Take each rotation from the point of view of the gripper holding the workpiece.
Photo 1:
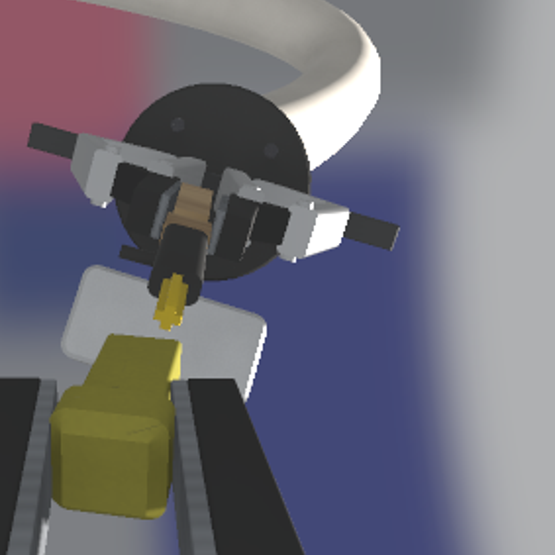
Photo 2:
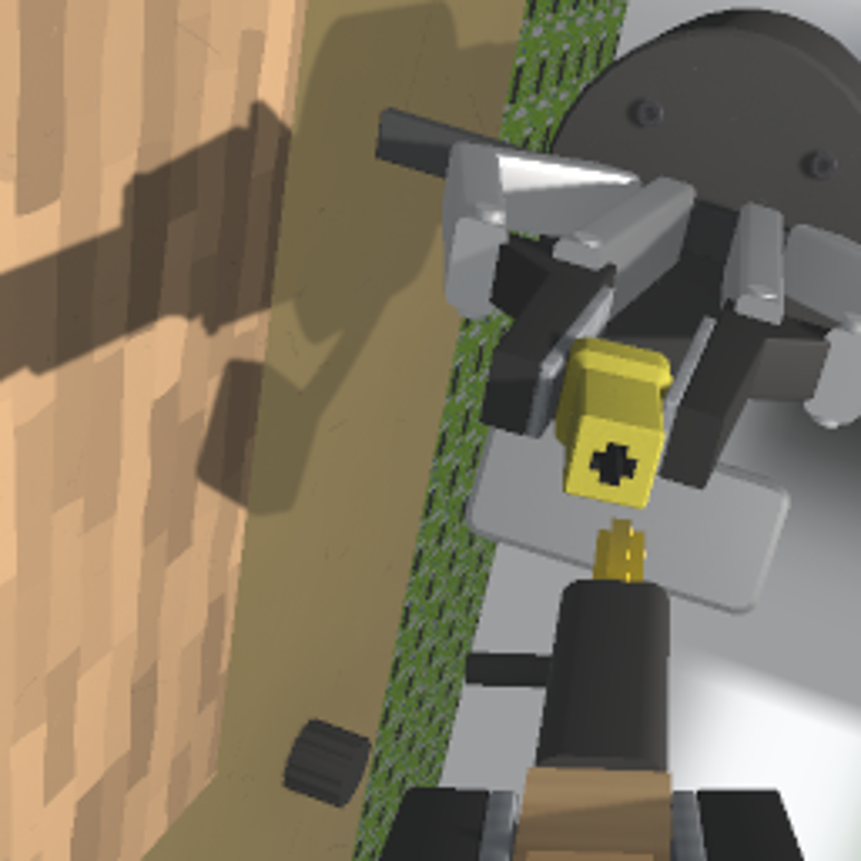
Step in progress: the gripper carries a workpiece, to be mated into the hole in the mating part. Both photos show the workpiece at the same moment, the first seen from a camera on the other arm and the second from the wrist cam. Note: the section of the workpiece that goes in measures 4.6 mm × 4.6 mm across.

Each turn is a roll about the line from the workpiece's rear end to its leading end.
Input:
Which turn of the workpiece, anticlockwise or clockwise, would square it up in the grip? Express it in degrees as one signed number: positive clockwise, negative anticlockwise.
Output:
0
